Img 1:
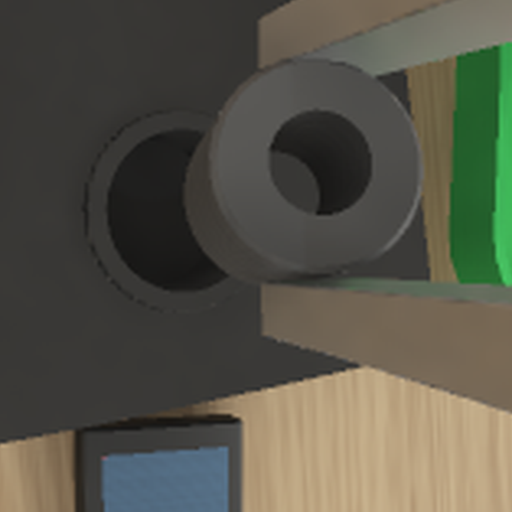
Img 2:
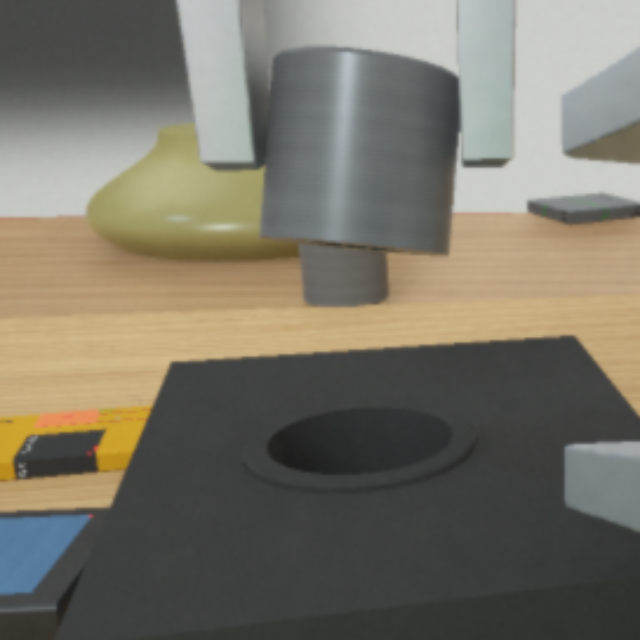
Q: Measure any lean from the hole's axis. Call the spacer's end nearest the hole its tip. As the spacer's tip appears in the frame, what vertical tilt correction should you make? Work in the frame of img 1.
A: Tip tilted up
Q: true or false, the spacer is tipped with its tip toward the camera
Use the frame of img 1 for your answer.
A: false
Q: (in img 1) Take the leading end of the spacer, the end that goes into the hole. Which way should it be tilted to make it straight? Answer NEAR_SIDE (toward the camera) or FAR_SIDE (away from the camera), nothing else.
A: NEAR_SIDE
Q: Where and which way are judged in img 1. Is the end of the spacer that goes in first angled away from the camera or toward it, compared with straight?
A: away
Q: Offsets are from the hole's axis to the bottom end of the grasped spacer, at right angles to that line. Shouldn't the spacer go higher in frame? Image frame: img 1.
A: No
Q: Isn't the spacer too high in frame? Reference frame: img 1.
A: Yes
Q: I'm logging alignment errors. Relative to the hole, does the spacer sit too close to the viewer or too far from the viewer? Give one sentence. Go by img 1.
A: It sits too far from the viewer.
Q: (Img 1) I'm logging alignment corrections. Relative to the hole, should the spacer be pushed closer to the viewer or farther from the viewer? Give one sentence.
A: It should be pushed closer to the viewer.
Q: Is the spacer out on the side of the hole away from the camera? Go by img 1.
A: Yes
